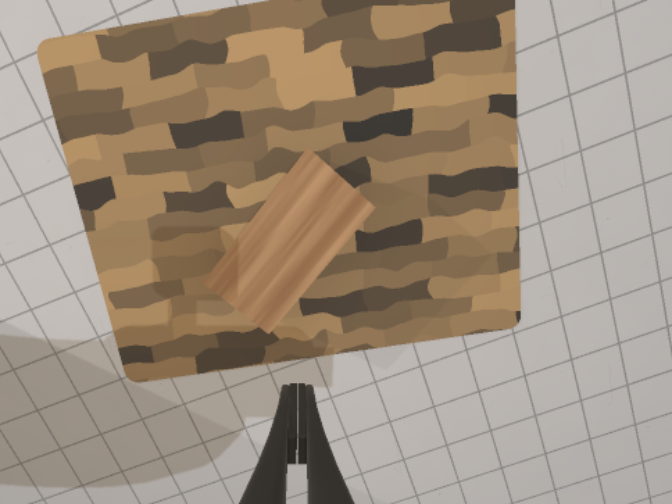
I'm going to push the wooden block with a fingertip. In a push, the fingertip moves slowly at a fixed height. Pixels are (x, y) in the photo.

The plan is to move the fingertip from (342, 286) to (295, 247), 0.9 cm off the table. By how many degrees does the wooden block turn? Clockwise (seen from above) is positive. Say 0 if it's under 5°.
0

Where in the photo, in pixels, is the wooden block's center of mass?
(288, 242)

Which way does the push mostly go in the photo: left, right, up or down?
left
